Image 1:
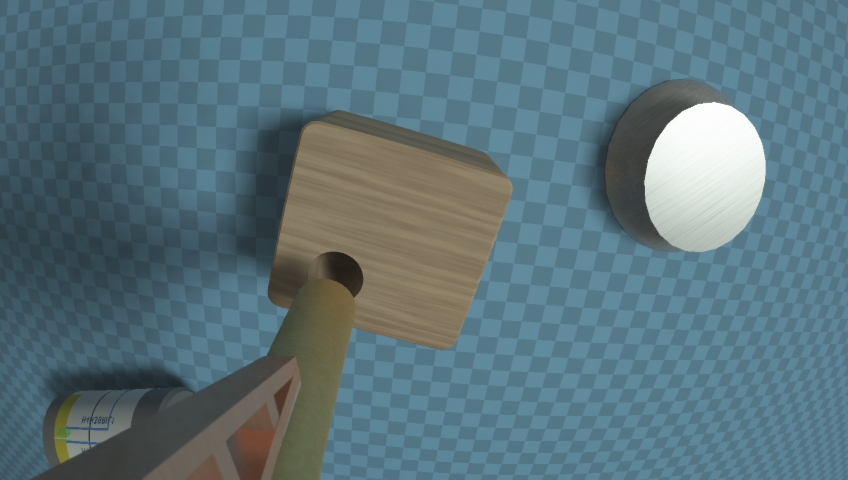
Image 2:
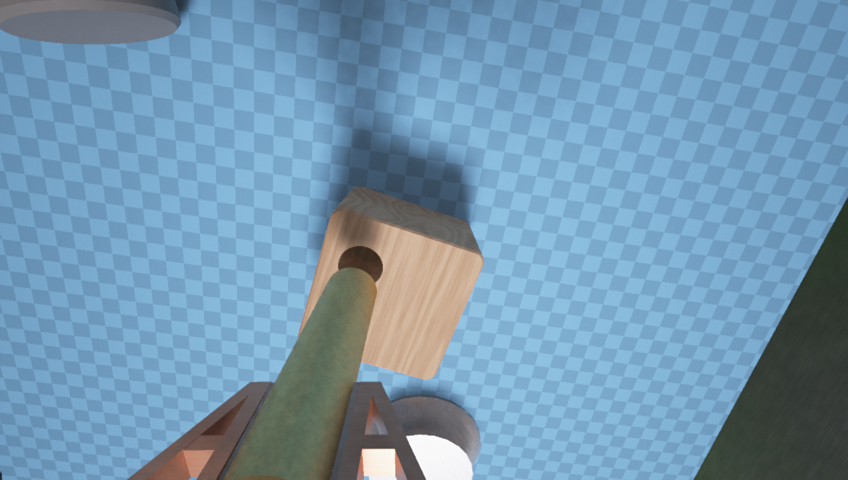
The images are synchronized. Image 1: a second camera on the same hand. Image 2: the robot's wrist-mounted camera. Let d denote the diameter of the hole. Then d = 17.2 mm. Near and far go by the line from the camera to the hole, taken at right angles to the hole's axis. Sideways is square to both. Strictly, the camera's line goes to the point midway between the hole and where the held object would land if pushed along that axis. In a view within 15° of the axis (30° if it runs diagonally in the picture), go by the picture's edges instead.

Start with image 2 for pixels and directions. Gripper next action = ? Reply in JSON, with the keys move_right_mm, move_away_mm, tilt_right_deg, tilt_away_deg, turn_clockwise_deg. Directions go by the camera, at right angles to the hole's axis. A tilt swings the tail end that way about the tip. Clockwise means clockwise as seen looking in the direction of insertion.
{"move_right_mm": -0.1, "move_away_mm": -0.2, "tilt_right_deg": 0, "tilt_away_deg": 0, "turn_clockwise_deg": 0}
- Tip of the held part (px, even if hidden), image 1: (326, 303)
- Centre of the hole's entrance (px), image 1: (335, 277)
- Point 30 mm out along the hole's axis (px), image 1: (316, 327)
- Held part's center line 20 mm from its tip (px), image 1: (312, 342)
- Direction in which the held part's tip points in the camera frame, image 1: [-0.01, -0.34, 0.94]
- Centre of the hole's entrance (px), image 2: (360, 267)
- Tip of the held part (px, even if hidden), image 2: (352, 287)
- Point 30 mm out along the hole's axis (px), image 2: (345, 306)
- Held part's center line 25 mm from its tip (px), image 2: (337, 329)
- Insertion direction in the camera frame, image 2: [-0.01, -0.34, 0.94]
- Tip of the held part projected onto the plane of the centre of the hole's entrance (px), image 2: (360, 267)
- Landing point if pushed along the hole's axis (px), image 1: (335, 277)
